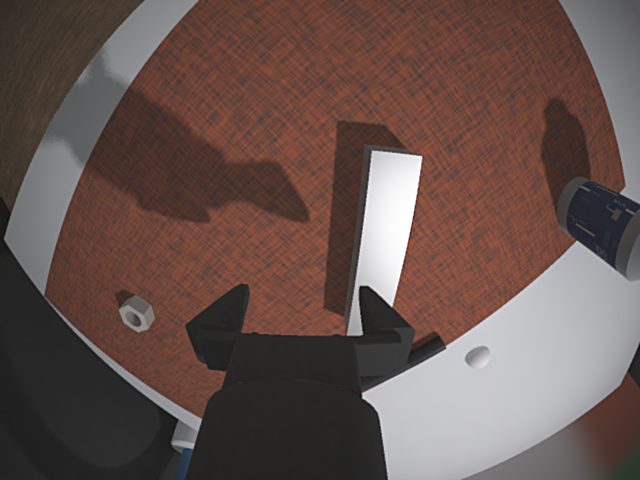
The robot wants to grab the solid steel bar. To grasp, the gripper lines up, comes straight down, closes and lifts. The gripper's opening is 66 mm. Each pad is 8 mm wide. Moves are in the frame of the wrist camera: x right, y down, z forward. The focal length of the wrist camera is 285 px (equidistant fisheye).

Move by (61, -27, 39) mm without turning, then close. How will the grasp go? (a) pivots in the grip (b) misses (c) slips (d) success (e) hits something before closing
d

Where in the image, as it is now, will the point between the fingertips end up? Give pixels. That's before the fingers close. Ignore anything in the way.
(388, 244)
